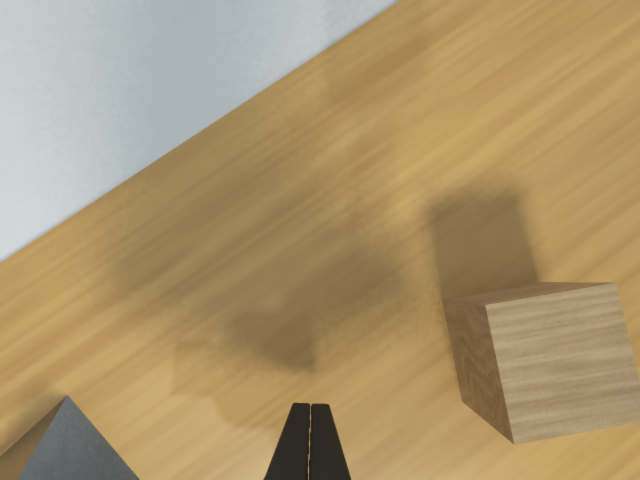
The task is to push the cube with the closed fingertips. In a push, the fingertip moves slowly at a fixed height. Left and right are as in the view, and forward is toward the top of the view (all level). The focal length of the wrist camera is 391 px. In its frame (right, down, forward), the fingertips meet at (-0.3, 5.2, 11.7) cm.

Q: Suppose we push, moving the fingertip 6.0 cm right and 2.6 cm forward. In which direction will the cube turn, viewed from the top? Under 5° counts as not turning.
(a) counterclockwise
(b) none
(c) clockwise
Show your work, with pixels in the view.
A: The push goes from (310, 412) to (504, 324).
In the view, it goes mostly right.
The center of mass is at (529, 349). Projected to the push's height, it's at (523, 348).
The push's line passes above the center of mass.
Pushing right, above the center of mass, turns it clockwise.
Answer: c
